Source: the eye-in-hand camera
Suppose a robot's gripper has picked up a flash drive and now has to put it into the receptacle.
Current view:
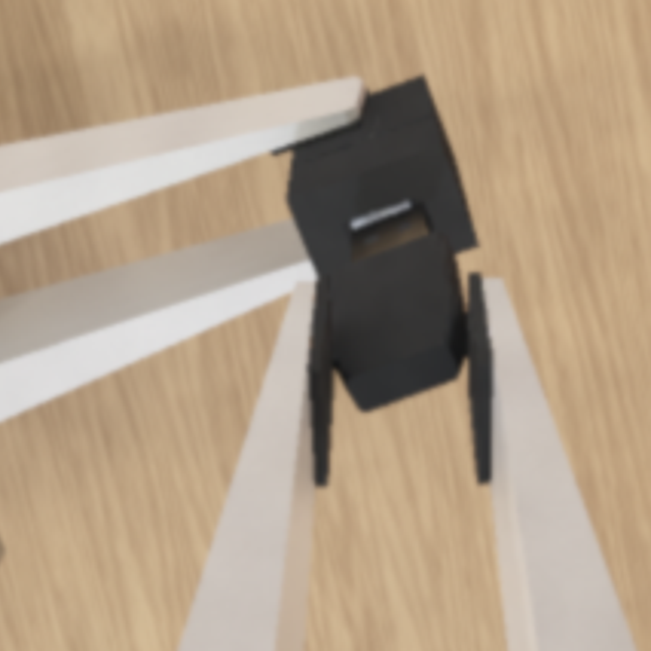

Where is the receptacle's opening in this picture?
(383, 223)
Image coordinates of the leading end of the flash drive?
(392, 227)
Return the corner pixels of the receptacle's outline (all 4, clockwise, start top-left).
(341, 223), (415, 197), (425, 223), (351, 250)
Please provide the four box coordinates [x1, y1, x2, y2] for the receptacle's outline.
[341, 197, 425, 250]
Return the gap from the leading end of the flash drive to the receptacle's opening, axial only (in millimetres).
2.8 mm
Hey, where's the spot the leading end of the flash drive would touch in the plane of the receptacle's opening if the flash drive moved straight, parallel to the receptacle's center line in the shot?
(391, 219)
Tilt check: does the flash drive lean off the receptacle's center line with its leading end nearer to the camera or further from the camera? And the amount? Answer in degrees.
nearer, 4°
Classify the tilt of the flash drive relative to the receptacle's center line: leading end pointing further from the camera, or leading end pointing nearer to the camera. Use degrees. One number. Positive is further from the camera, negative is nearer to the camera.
-4
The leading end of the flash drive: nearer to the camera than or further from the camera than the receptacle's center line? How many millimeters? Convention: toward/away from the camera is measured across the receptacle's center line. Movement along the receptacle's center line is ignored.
nearer, 0.6 mm
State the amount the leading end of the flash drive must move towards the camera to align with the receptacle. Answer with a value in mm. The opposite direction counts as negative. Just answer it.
-0.6
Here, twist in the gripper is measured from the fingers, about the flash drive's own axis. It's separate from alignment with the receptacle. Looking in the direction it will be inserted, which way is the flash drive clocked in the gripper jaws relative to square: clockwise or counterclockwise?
Counterclockwise
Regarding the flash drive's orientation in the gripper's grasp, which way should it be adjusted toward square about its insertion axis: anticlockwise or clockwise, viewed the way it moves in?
Clockwise
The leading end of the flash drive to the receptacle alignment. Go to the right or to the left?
left
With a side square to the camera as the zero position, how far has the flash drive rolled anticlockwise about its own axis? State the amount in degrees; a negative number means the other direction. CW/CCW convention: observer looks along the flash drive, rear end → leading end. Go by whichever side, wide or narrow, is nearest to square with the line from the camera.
18
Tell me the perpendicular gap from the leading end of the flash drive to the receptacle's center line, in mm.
1.4 mm
